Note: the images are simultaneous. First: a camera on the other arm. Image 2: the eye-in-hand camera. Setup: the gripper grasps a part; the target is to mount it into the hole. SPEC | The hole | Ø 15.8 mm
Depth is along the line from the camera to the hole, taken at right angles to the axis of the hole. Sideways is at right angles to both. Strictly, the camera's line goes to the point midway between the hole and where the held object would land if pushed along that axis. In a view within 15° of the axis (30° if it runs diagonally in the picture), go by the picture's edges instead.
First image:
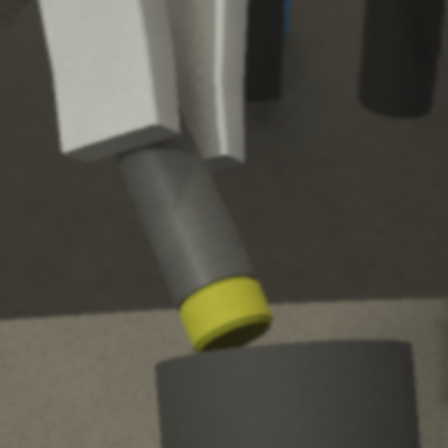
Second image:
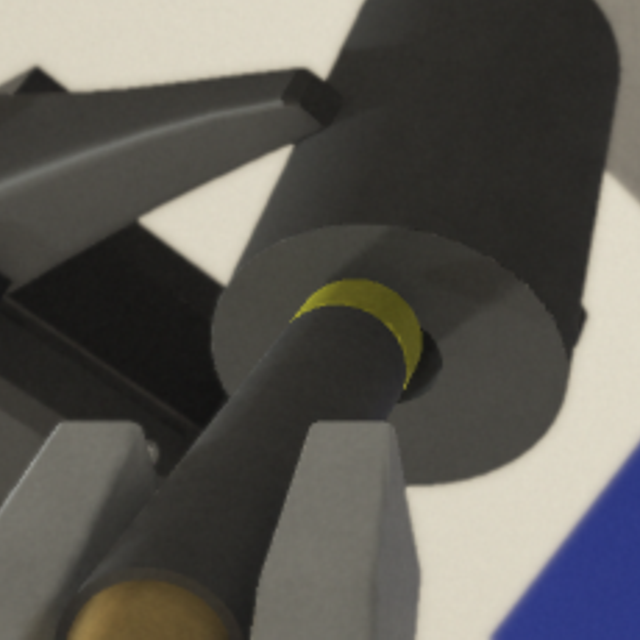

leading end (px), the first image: (235, 339)
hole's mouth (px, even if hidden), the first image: (274, 355)
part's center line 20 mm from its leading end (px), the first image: (195, 242)
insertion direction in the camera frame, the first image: [0.08, 1.00, -0.01]
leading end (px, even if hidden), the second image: (360, 336)
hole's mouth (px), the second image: (379, 358)
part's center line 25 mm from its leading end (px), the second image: (295, 434)
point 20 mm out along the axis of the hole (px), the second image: (337, 484)
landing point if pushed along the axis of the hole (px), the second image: (367, 314)
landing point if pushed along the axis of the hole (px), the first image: (237, 360)
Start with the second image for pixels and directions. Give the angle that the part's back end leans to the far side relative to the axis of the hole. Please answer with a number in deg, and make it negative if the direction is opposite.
-19
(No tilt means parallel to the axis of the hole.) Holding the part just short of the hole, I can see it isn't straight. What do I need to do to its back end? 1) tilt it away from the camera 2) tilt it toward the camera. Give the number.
1
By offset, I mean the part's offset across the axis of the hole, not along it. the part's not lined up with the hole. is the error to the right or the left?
to the left
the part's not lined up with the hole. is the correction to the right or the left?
to the right
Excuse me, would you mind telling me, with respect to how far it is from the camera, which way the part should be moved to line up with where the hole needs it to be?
Farther from the camera
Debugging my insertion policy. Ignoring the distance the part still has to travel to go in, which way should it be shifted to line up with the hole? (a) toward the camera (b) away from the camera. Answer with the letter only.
b
